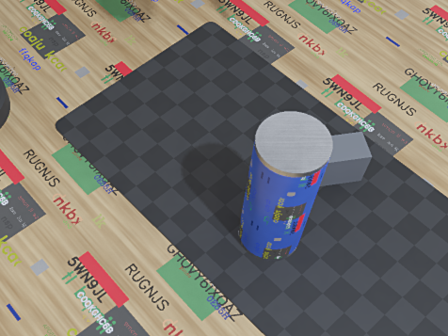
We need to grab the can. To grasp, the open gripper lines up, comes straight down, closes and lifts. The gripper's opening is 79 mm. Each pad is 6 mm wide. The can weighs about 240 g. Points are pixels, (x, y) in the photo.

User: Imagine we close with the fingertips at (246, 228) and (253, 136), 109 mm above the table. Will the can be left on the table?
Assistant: Yes.
